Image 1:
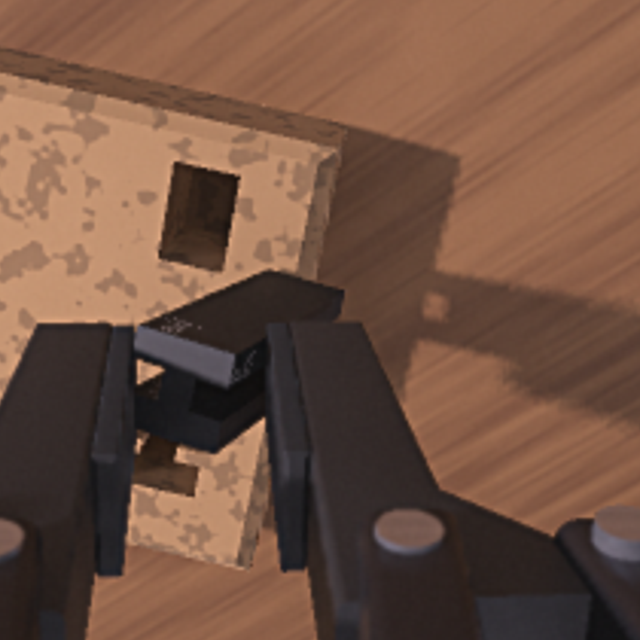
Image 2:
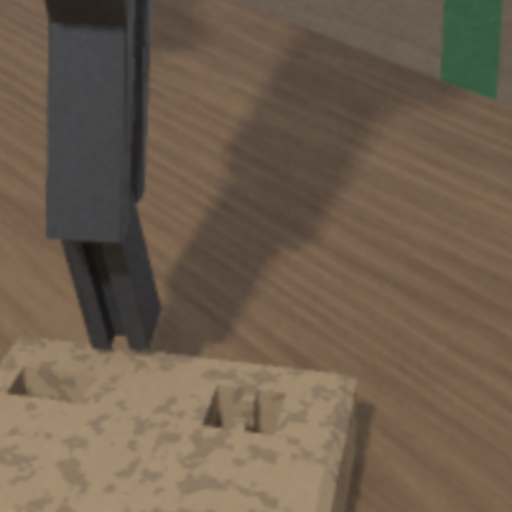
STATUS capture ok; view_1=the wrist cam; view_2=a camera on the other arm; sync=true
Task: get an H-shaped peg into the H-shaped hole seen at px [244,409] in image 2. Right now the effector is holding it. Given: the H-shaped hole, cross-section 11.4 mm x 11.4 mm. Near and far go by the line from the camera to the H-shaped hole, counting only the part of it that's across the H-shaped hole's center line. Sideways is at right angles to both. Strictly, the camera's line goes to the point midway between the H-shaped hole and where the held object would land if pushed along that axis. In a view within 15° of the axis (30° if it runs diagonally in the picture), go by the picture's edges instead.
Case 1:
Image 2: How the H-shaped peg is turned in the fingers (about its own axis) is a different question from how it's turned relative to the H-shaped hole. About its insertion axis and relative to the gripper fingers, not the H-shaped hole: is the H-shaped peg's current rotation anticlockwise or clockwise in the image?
clockwise
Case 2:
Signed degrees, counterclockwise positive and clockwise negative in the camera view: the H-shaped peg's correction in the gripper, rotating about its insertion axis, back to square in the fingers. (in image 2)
12°
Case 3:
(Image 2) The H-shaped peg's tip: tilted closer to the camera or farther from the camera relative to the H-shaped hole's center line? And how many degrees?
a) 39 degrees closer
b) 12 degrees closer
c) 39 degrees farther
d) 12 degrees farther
d
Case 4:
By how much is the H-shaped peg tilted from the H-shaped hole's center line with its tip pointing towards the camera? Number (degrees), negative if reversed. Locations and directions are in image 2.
-12
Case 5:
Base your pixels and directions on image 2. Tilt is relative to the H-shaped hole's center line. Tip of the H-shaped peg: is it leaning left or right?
Right.
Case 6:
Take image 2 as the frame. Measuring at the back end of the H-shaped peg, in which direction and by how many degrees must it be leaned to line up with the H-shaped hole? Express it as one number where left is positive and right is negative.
-9°
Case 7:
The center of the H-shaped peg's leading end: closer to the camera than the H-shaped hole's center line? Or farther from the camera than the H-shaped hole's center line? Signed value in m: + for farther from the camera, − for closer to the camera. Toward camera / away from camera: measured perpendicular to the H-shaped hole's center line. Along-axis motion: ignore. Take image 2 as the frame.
0.0198
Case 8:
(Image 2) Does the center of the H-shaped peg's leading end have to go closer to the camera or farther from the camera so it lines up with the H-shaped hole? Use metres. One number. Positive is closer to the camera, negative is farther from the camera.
0.0198
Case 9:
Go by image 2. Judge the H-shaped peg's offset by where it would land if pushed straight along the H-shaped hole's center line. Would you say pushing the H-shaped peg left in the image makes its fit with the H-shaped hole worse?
Yes
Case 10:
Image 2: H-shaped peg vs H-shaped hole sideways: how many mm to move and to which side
19.0 mm, right
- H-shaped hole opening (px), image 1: [158, 450]
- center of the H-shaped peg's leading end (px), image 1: [298, 318]
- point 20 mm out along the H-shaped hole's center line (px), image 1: [118, 529]
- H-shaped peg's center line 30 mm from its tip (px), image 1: [198, 377]
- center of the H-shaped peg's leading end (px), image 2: [127, 328]
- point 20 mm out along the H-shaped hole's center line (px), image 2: [244, 296]
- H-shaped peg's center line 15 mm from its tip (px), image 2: [109, 261]
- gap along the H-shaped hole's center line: 0.0029 m
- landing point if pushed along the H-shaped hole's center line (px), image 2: [127, 343]
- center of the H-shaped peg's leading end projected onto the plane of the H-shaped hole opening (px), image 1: [300, 310]
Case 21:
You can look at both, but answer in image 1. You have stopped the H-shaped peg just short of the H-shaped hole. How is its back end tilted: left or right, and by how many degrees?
Left, 15°
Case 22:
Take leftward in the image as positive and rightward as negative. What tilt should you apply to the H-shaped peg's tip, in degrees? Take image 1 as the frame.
15°
